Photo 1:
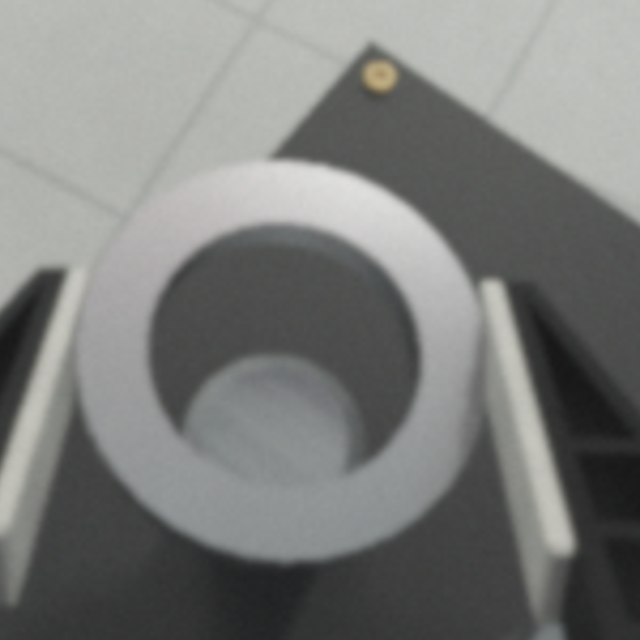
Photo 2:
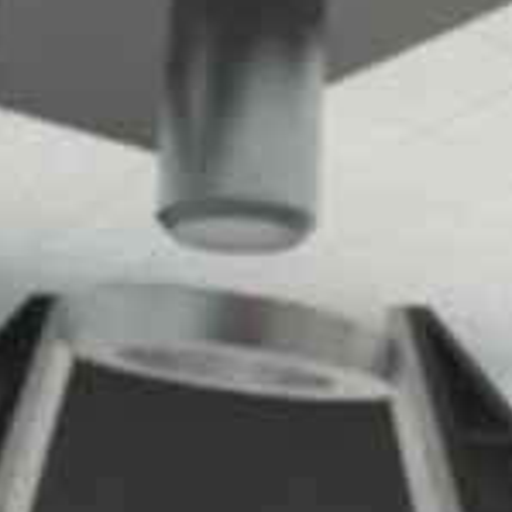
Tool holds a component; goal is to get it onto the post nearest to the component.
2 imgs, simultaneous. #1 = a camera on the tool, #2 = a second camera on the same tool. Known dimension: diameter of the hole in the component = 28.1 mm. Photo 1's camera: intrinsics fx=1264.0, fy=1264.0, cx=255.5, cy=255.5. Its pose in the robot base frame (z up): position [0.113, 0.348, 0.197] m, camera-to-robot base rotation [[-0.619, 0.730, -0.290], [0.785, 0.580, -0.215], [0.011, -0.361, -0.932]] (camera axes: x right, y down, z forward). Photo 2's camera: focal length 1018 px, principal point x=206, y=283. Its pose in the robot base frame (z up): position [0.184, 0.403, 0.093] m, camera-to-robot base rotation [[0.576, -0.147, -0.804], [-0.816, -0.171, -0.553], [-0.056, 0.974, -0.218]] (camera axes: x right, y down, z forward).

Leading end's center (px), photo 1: x=279, y=366
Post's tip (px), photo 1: x=274, y=438
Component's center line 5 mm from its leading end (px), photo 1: x=284, y=352
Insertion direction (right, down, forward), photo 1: [-0.01, 0.36, 0.93]
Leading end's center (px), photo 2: x=231, y=323
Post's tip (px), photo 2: x=236, y=238
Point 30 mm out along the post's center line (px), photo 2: x=223, y=486
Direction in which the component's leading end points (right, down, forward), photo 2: [0.14, -0.97, 0.20]
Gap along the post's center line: 9.6 mm
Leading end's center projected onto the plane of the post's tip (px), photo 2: x=235, y=249
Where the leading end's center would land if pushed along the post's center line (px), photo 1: x=276, y=390
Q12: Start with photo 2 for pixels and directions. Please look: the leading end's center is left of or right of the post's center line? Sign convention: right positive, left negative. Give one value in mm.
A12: -0.1
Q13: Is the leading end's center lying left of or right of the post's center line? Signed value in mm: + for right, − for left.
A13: -0.1
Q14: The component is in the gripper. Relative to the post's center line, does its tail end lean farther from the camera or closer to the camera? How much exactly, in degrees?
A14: Farther, 0.9°
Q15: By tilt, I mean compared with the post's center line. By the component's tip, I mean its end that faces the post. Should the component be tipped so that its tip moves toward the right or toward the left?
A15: Its tip should move toward the left.
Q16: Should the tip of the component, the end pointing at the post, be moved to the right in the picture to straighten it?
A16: No
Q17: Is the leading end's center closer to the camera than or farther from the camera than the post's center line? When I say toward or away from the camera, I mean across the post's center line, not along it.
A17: Farther
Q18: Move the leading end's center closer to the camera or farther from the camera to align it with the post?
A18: Closer
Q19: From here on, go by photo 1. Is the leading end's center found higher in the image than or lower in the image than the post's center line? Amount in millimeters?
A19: Higher, 5.5 mm
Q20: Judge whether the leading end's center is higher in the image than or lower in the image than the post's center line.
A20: Higher
